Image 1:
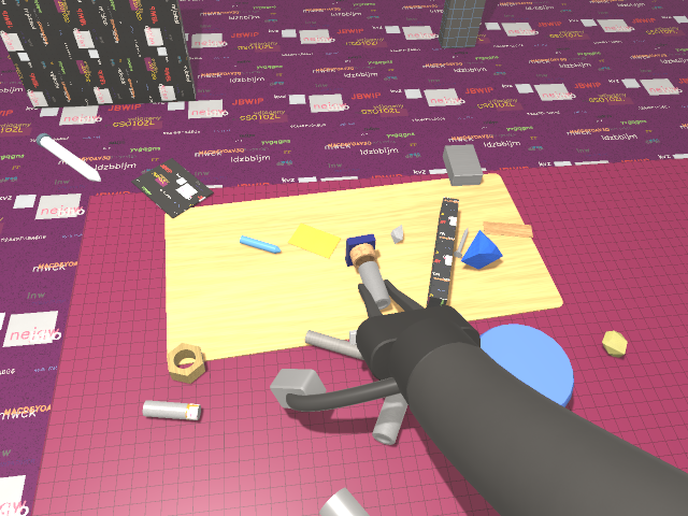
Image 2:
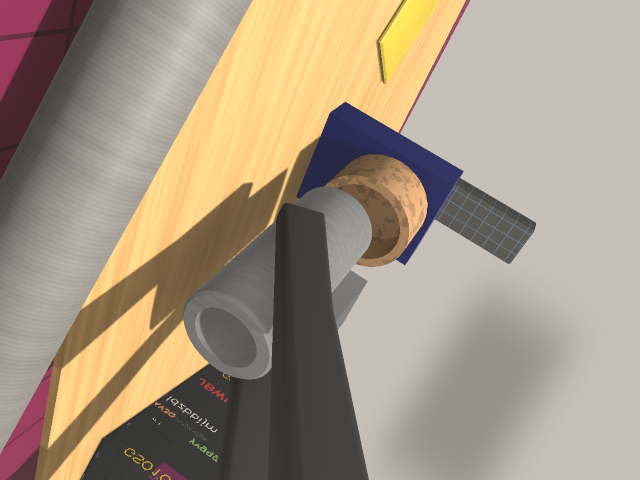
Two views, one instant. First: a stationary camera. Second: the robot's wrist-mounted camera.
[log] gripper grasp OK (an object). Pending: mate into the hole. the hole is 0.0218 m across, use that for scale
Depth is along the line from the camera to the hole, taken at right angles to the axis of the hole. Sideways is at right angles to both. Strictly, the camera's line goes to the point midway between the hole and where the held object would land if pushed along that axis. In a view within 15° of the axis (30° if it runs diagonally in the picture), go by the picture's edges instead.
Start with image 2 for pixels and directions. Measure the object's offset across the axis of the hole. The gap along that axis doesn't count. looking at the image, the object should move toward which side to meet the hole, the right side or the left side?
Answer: the right side

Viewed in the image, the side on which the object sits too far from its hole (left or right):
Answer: Left
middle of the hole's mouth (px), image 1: [365, 261]
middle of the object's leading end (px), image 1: [367, 267]
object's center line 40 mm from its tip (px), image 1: [378, 297]
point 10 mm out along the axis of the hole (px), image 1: [367, 269]
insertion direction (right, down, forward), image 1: [-0.25, -0.77, 0.59]
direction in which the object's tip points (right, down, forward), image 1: [-0.26, -0.77, 0.58]
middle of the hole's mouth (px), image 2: [360, 222]
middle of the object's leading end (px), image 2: [333, 224]
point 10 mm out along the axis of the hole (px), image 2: [344, 240]
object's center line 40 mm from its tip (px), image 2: [250, 312]
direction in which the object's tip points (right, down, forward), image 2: [0.45, -0.48, 0.75]
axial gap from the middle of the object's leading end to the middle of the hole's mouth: 4.3 mm
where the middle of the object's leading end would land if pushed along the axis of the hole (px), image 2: [340, 217]
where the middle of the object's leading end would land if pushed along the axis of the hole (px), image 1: [366, 264]
